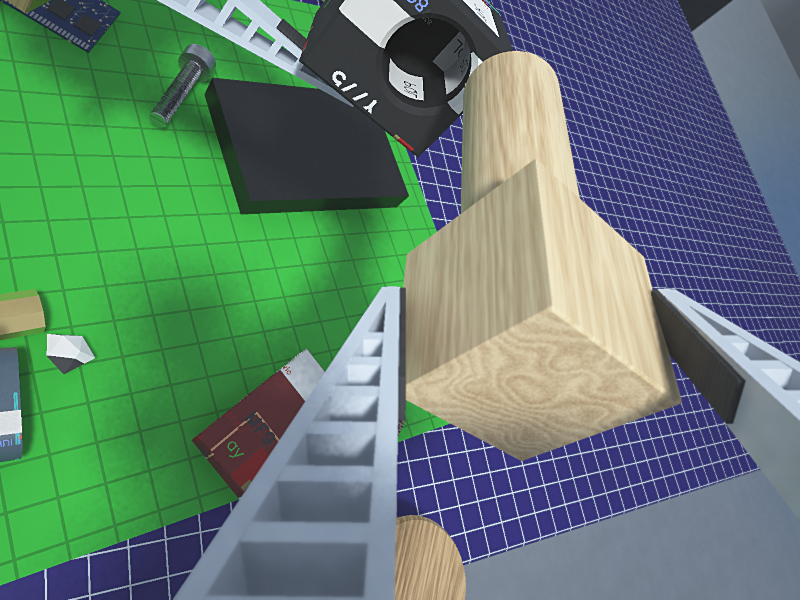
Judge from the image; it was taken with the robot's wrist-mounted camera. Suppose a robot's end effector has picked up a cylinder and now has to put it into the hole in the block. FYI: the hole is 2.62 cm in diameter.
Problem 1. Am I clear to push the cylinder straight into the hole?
No. Swing the cylinder's rear end 6° right and 5° towards the camera, pivoting on its tip. Move the cylinder 2.2 cm left and 0.8 cm towards the camera. Then push it straight in.
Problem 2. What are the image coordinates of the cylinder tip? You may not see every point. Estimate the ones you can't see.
(510, 93)
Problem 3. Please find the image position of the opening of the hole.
(426, 67)
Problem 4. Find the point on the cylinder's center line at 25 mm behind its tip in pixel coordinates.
(514, 146)
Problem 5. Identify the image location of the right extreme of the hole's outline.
(471, 56)
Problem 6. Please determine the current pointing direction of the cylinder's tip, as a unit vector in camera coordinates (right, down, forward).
[0.08, -0.76, 0.65]
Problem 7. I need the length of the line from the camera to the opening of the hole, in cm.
18.3 cm
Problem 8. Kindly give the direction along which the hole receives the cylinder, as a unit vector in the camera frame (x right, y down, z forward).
[0.01, -0.68, 0.73]
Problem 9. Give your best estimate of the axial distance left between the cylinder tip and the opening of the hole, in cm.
1.3
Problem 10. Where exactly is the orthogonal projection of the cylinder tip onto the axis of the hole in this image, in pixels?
(427, 85)
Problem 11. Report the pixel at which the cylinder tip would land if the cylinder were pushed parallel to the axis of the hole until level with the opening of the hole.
(504, 75)
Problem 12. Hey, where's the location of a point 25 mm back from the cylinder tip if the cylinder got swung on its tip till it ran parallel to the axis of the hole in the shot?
(523, 136)
